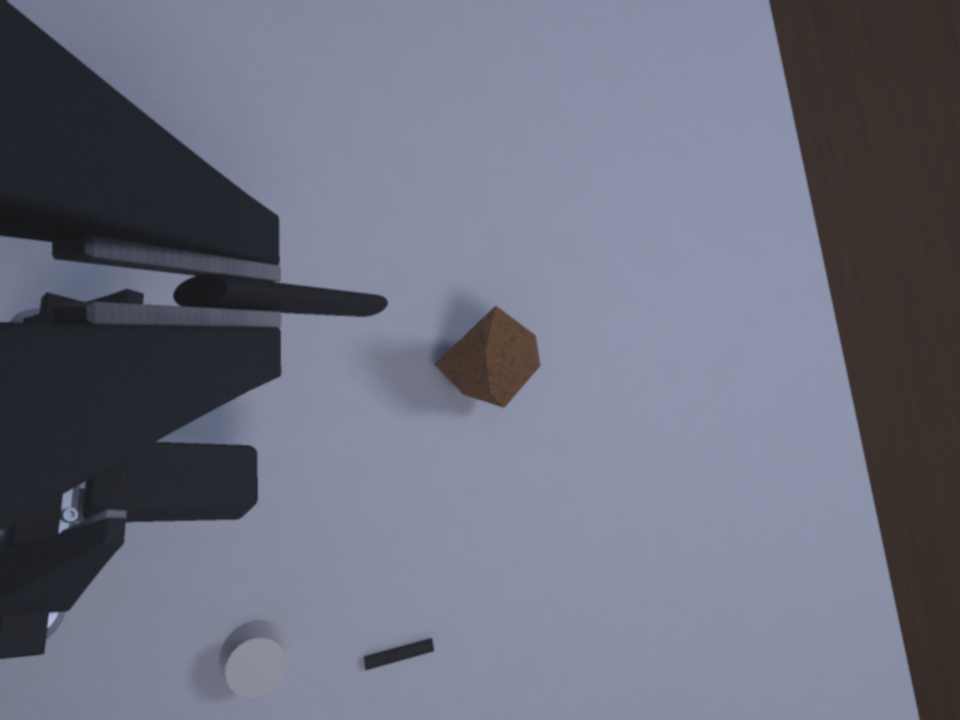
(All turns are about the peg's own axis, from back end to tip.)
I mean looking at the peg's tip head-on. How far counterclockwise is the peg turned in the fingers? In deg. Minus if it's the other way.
-8

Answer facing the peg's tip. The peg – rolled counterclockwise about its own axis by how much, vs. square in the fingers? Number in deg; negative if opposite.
-8

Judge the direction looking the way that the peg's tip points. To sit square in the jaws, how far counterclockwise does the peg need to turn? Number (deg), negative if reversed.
-8
